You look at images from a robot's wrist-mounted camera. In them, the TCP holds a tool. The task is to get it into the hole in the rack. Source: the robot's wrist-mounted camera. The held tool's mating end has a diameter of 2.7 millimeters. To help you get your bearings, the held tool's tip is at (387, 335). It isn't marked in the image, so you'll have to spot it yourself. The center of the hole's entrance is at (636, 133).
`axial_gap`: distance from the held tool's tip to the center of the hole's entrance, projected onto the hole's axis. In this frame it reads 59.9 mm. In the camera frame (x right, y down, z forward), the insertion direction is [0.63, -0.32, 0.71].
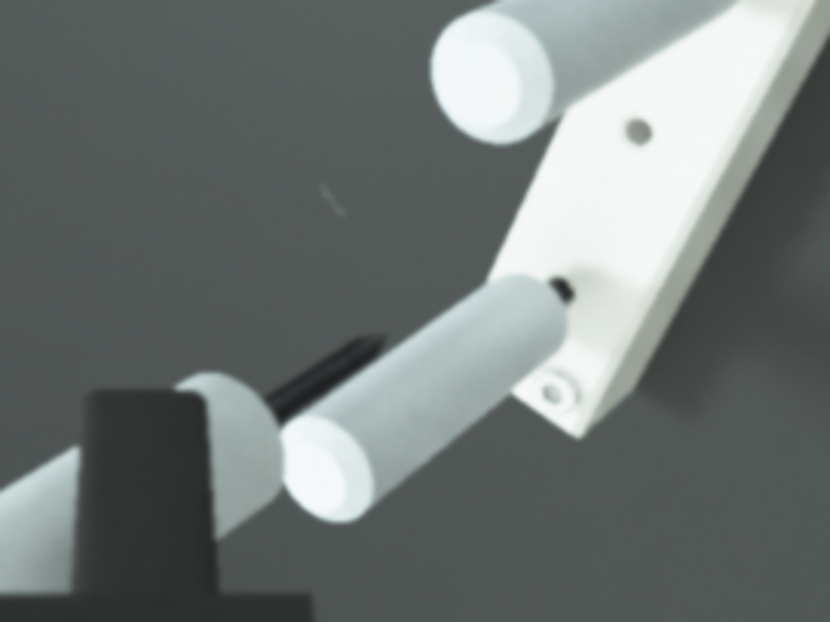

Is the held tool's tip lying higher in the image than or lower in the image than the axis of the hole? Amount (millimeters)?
Lower, 0.2 mm
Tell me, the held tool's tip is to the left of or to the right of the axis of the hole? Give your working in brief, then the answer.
Tip at (387, 335), hole at (636, 133)
Gap along the axis ≈ 59.9 mm
Pushed straight in, it lands at (666, 142)
Its miss has a component of 30.8 px right
Scale that way ≈ 8.44 px/mm
Offset = 30.8 / 8.44 = 3.6 mm
=> Right
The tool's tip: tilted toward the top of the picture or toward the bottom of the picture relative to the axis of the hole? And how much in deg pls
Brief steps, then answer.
Tip at (387, 335)
30 mm back along its center line: (181, 471)
If it were straight, that would be at (181, 478)
The difference has a component of 7.0 px toward the top of the picture
At about 10.92 px/mm, that's 7.0 / 10.92 = 0.6 mm
Its rear end leans asin(0.6 / 30) = 1° that way, so its tip points toward the bottom of the picture
=> Down, 1 degree
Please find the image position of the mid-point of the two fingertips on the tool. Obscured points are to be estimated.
(144, 483)
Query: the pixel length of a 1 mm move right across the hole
8.4
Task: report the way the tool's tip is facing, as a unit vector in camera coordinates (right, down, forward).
[0.63, -0.30, 0.72]
